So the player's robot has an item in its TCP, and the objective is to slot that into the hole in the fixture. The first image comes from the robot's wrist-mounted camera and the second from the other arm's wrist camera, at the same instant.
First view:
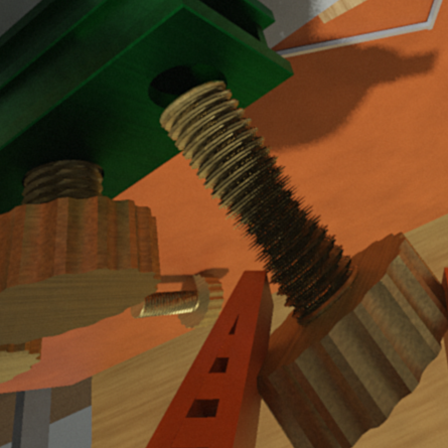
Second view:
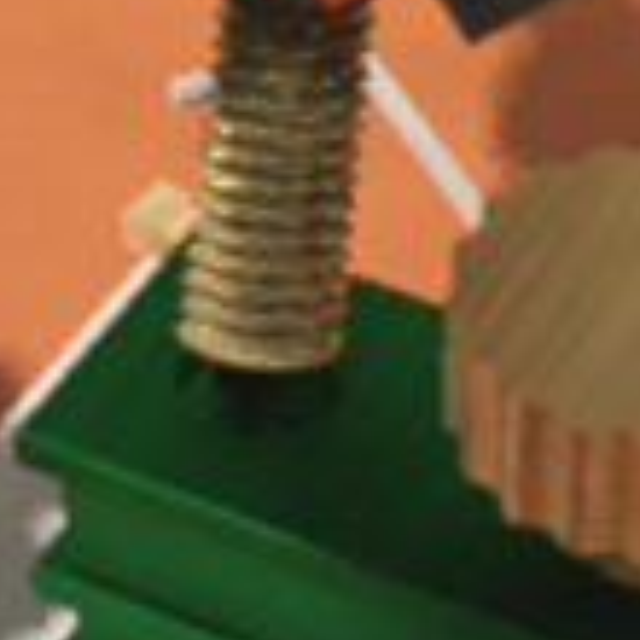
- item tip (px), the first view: [192, 101]
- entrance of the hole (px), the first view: [189, 88]
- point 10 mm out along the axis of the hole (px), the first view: [194, 125]
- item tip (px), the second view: [260, 345]
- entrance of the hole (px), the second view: [261, 374]
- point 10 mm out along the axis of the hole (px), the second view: [257, 299]
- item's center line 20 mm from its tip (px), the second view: [281, 143]
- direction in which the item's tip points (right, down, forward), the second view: [-0.11, 0.95, 0.28]
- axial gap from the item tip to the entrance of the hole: 3.6 mm
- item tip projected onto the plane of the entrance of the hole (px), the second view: [261, 372]
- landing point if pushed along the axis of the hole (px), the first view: [190, 88]
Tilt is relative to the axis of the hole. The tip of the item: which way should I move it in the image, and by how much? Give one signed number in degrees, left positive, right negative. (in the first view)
-23°
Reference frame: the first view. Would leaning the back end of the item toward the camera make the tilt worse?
No
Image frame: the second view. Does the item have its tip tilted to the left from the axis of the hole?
yes
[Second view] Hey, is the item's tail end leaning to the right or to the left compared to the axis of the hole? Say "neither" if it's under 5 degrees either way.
right
